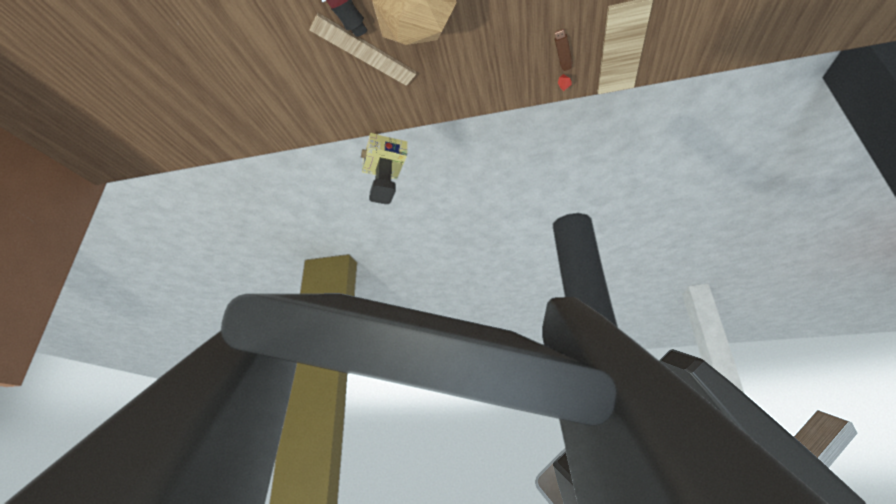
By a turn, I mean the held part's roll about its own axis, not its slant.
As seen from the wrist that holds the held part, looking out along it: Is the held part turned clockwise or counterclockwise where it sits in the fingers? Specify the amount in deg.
clockwise, 13 deg
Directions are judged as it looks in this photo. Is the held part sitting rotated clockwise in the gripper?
yes
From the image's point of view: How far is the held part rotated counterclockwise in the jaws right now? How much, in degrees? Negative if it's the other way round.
-13
